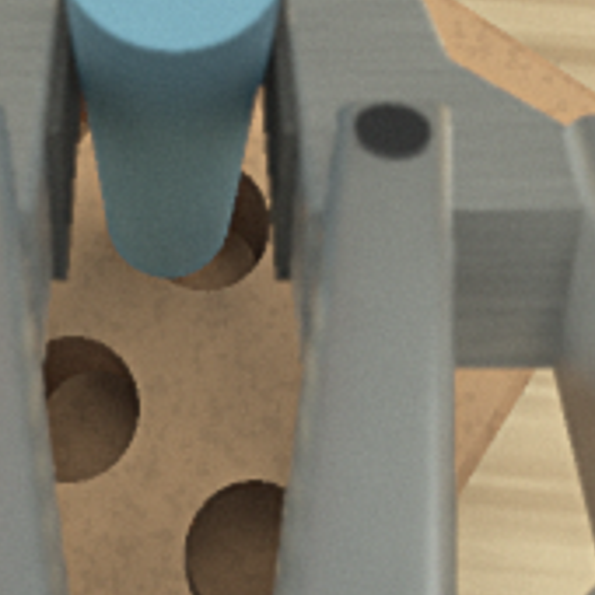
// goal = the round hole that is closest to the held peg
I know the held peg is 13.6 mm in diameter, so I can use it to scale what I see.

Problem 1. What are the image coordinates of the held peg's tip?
(167, 215)

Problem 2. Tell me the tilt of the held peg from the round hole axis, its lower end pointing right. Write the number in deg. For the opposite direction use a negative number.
-2

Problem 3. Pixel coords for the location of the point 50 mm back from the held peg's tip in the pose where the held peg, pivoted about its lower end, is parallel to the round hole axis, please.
(154, 96)

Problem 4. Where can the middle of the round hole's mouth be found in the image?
(204, 223)

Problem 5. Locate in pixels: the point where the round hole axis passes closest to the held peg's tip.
(204, 216)

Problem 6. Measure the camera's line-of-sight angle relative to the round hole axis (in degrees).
10°

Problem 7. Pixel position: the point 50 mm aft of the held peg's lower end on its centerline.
(170, 99)

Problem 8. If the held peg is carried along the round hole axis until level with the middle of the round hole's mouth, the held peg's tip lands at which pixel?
(168, 221)
